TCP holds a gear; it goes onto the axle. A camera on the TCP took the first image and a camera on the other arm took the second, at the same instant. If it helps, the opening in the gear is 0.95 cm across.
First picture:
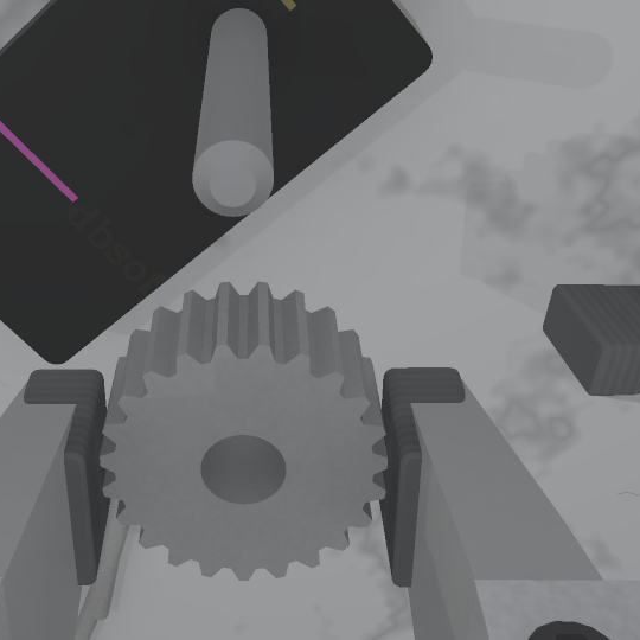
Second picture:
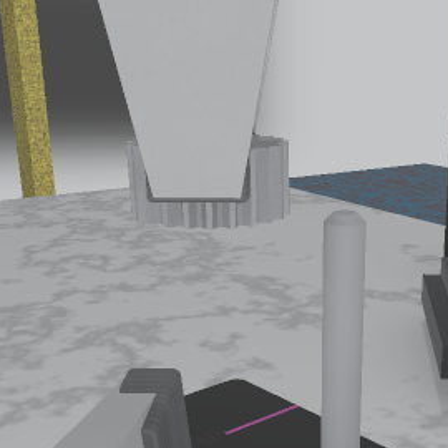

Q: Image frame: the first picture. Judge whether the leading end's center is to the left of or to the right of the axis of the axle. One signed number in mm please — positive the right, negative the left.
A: 1.9
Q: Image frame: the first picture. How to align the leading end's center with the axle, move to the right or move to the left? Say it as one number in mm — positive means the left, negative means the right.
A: 1.9
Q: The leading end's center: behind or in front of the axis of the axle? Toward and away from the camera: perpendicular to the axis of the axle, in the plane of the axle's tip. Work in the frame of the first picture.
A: behind
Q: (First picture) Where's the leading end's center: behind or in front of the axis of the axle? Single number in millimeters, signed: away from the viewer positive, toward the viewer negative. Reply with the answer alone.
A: 27.8
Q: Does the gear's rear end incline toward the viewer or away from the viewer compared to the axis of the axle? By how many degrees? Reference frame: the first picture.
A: 0.0°
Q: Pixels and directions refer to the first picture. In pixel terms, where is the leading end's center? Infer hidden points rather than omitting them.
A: (244, 398)
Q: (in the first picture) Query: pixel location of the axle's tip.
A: (232, 185)
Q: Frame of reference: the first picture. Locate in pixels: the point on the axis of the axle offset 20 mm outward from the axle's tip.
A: (229, 265)
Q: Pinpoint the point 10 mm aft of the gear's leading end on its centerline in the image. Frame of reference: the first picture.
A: (243, 446)
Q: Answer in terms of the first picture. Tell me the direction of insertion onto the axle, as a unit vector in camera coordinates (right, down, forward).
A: [0.04, -0.48, 0.87]
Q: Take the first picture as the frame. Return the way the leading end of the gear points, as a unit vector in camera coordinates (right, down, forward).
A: [0.04, -0.48, 0.87]
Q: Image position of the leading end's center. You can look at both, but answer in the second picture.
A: (211, 212)
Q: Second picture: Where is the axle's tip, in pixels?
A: (345, 212)
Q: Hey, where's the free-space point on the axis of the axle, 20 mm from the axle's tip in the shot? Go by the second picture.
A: (346, 114)
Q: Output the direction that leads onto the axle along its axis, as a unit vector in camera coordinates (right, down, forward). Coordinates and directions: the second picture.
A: [-0.01, 0.94, 0.34]
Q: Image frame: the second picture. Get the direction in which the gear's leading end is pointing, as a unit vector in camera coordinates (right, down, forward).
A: [-0.01, 0.94, 0.34]
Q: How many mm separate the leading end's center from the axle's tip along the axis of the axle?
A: 0.2 mm
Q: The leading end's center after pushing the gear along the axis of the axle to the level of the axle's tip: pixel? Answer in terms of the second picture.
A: (211, 213)
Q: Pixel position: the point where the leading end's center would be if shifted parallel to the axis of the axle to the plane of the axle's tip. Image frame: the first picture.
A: (244, 398)
